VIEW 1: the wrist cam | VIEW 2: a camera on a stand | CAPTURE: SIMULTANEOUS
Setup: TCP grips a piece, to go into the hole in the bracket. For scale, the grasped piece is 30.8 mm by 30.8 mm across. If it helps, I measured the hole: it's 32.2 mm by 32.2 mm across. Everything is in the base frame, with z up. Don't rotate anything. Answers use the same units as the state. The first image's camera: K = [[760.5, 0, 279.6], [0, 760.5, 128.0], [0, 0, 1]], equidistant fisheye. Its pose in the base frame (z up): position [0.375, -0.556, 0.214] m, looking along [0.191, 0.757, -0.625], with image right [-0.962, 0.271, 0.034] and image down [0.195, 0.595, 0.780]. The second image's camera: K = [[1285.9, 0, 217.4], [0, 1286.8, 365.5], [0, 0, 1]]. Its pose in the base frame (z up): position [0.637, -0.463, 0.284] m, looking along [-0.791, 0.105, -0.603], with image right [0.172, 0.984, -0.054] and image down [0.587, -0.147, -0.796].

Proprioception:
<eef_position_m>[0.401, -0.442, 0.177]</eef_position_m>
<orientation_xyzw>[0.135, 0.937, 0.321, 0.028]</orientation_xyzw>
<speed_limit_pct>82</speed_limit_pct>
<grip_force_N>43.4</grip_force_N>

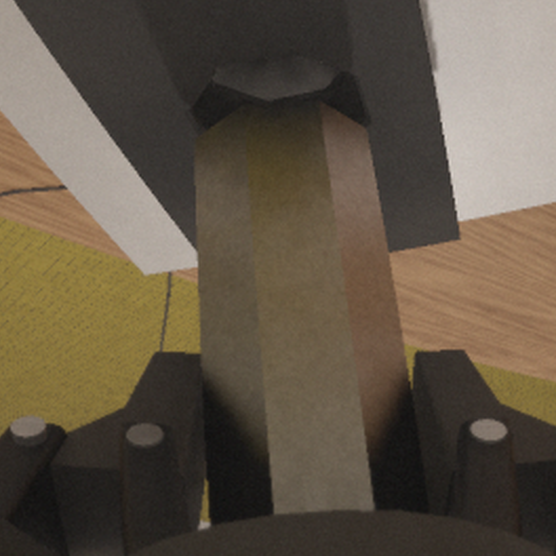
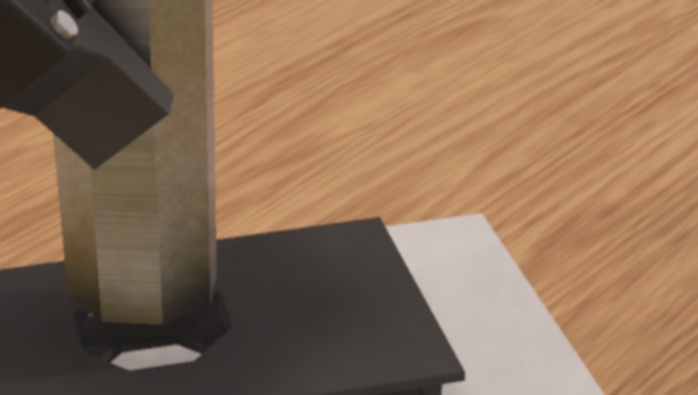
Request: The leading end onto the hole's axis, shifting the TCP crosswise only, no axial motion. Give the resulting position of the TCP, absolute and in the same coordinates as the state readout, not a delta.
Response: [0.401, -0.441, 0.177]
